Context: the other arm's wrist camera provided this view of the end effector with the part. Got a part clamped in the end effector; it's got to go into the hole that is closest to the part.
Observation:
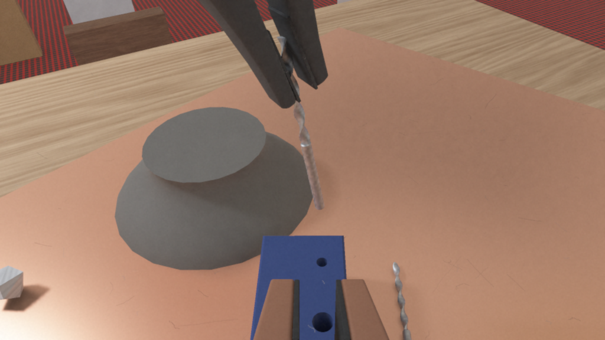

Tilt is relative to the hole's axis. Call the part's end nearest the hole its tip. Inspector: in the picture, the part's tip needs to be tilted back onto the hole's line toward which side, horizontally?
Left

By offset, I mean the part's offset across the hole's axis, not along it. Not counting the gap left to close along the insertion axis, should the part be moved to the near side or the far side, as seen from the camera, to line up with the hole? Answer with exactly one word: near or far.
near

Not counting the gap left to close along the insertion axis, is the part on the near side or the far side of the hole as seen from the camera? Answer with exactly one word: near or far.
far

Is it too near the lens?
No

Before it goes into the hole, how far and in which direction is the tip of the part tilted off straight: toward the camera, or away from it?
5° toward the camera

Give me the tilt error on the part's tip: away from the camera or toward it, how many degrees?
Toward the camera, 5°
